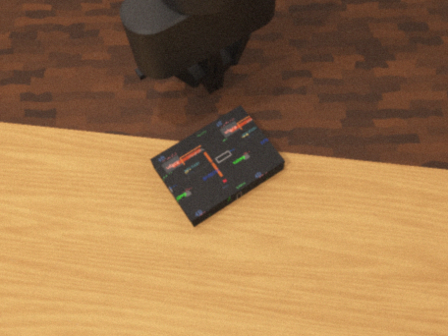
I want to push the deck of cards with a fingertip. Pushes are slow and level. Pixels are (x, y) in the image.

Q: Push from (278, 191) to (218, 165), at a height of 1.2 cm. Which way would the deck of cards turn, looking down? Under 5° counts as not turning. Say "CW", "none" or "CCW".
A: none
